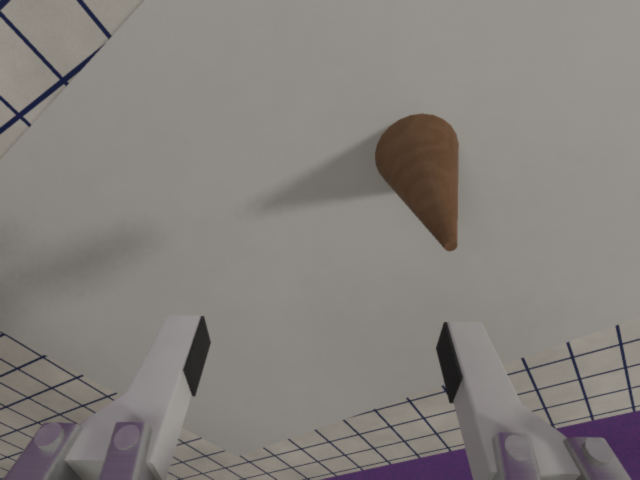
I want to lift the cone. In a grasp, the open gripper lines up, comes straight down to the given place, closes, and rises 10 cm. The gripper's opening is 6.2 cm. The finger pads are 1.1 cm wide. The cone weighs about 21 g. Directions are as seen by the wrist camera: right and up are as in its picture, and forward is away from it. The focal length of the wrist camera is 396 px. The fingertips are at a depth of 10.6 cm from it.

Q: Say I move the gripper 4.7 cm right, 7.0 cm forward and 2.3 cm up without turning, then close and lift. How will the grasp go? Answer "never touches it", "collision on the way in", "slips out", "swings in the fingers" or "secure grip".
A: never touches it

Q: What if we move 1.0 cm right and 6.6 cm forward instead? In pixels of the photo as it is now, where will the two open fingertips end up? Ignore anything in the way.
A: (273, 295) and (417, 298)

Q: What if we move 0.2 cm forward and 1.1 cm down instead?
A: (210, 367) and (438, 373)

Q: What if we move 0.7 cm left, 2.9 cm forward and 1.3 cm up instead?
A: (211, 273) and (394, 277)

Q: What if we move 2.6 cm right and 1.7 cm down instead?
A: (303, 393) and (535, 400)
